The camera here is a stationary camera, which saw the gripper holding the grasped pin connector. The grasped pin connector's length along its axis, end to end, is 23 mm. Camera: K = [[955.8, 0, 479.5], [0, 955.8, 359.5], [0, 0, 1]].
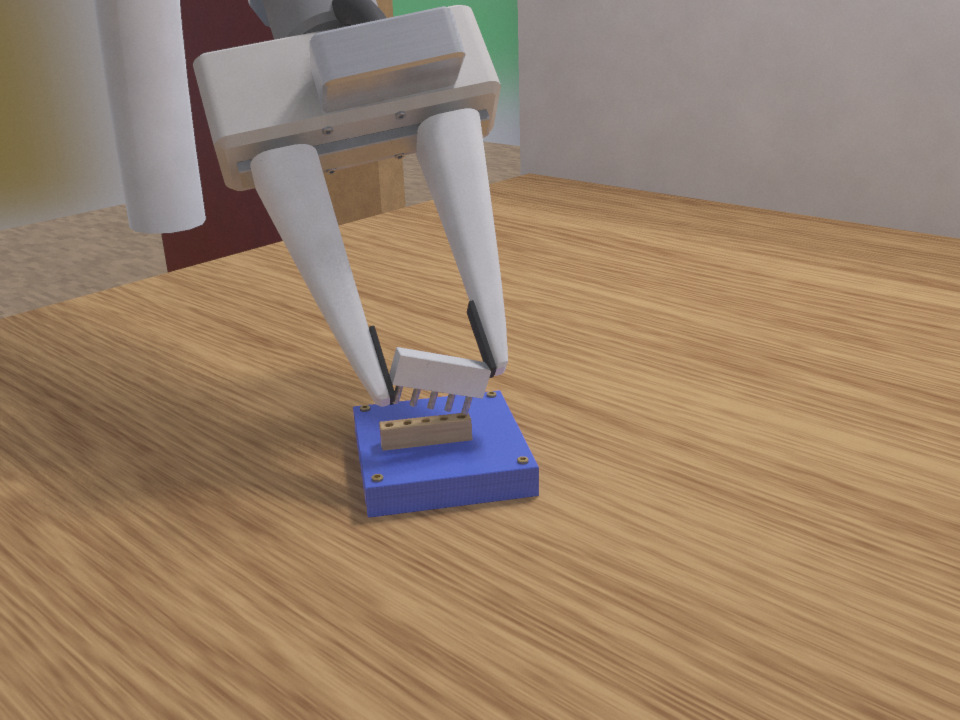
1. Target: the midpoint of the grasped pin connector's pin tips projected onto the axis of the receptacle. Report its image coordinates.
x=424, y=406
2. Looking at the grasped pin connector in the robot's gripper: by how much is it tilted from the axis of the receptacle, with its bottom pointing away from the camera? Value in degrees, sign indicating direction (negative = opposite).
-3
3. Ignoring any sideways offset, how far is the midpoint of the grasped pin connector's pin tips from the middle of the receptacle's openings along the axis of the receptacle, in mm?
6.7 mm
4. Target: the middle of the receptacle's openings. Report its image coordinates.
x=425, y=420
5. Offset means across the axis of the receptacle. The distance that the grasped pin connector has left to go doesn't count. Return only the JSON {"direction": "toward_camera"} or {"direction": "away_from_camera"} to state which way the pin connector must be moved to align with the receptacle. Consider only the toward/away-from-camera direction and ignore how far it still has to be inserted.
{"direction": "away_from_camera"}
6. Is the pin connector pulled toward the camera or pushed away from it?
pulled
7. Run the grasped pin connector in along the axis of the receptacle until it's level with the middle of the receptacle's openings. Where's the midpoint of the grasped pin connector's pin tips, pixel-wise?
x=431, y=421
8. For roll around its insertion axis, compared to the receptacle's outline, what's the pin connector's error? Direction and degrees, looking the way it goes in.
Counterclockwise 5°
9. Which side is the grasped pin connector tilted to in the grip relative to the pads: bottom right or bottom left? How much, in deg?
Left, 25 degrees
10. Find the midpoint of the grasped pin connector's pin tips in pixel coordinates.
x=430, y=407
